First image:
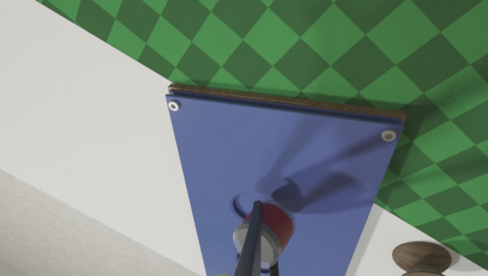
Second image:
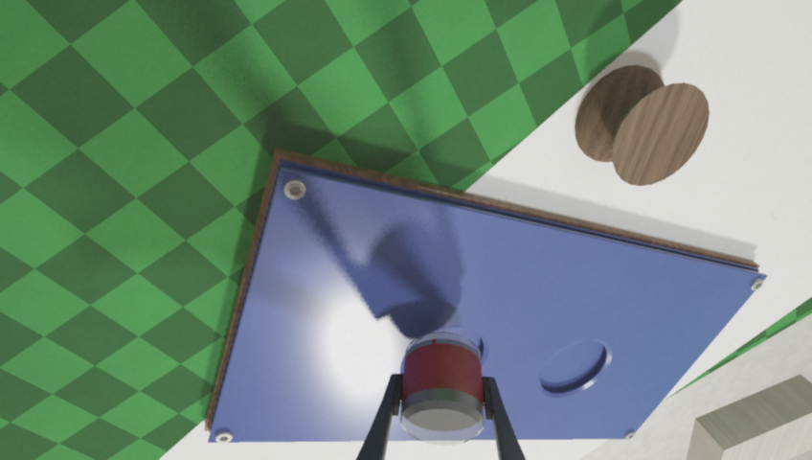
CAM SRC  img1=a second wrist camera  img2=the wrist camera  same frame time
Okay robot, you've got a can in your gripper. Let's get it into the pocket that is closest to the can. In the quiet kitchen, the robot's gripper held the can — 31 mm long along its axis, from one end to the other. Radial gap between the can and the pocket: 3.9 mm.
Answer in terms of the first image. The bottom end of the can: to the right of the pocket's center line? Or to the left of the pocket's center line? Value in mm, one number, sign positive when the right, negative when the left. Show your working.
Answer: Leading end at (275, 218), pocket at (256, 210)
Gap along the axis ≈ 11.8 mm
Pushed straight in, it lands at (279, 204)
Its miss has a component of 19.9 px to the right
Scale that way ≈ 1.42 px/mm
Offset = 19.9 / 1.42 = 14.0 mm
=> +14.0

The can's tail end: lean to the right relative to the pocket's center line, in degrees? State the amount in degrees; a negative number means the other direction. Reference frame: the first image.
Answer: -16

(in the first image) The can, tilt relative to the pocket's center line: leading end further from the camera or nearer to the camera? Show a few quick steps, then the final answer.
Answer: Leading end at (275, 218)
20 mm back along its center line: (262, 236)
If it were straight, that would be at (269, 244)
The difference has a component of 3.9 px nearer to the camera
At about 0.89 px/mm, that's 3.9 / 0.89 = 4.4 mm
Its tail end leans asin(4.4 / 20) = 13° that way, so its leading end points further from the camera
=> Further

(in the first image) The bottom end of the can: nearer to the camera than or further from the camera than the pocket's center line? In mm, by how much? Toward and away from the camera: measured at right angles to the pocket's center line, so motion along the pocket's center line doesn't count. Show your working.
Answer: The first image: leading end at (275, 218), pocket at (256, 210)
The second image: leading end at (442, 351), pocket at (445, 360)
Let g be the gap along the axis, d the offset away from the first image's camera, and s the offset to the right in the first image
s ≈ 14.0 mm
In the first image it looks 0.4 mm out along the axis: 0.81 g + 0.58 d - 0.02 s = 0.4
In the second image it looks 0.4 mm across the axis (right is positive): 0.67 d + 0.75 s = 0.4
Solving: g = 11.6 mm, d = -15.1 mm
=> Nearer, 15.1 mm
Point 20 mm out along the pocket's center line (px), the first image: (249, 234)
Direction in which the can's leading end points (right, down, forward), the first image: [0.50, -0.33, 0.80]
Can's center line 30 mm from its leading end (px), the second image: (441, 424)
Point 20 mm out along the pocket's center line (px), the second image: (461, 397)
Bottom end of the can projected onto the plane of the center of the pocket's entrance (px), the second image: (433, 331)
